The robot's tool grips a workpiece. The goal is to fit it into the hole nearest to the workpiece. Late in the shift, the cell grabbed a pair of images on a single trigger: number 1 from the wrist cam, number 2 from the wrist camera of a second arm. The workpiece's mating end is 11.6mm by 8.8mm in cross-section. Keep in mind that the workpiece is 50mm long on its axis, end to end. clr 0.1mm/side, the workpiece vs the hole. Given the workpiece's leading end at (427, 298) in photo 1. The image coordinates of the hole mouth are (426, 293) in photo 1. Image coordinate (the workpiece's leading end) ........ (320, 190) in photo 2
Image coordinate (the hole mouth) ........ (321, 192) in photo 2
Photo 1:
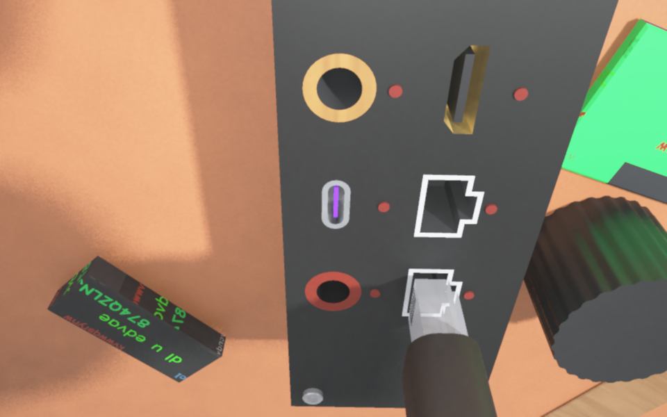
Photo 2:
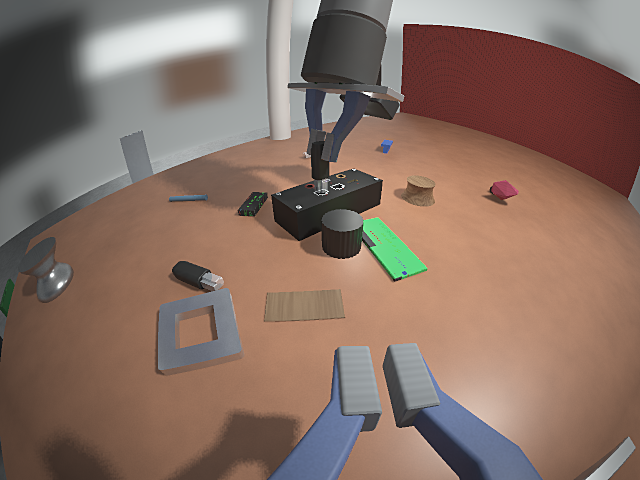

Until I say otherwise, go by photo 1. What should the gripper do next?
It's lined up and straight, so push it straight in.
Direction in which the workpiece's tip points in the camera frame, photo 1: [0.01, -0.62, 0.79]
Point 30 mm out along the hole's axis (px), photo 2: (320, 164)
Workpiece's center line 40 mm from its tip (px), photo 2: (320, 152)
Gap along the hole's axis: 1 mm
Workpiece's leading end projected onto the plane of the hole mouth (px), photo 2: (321, 192)
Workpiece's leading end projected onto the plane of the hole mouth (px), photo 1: (426, 293)
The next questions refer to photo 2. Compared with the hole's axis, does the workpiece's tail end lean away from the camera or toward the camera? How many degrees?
0°
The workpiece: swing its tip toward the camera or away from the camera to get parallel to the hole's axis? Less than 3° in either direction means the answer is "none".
none
